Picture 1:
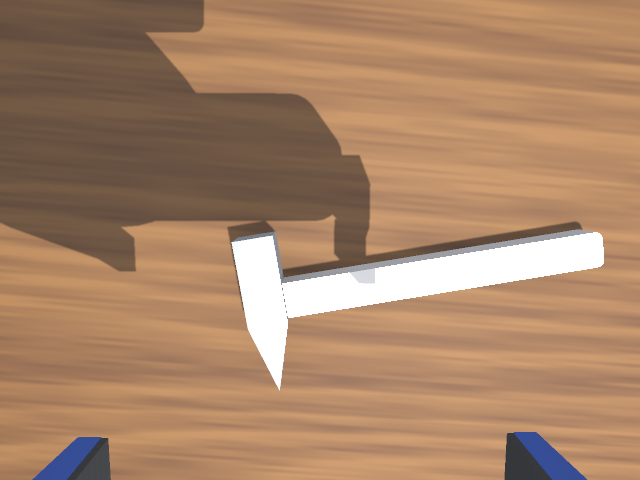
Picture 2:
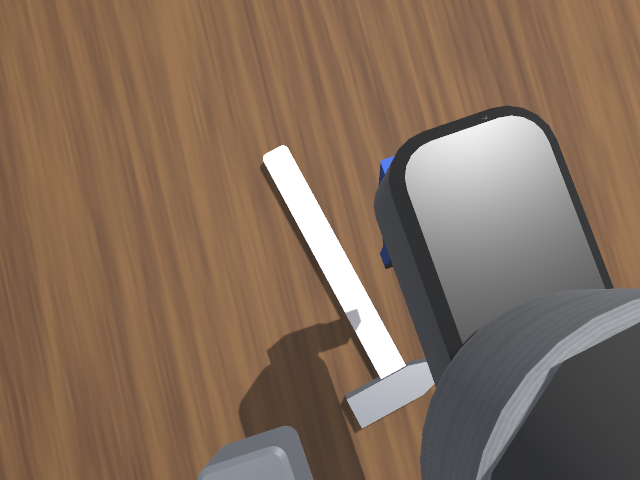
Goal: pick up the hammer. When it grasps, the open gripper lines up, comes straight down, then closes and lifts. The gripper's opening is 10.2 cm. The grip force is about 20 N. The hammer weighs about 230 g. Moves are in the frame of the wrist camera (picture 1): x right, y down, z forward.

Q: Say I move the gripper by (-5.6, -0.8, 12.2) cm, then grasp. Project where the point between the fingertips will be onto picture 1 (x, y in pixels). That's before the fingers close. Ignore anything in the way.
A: (209, 333)

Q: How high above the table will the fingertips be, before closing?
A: 0.7 cm

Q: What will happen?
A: It's held firmly, and lifts cleanly.
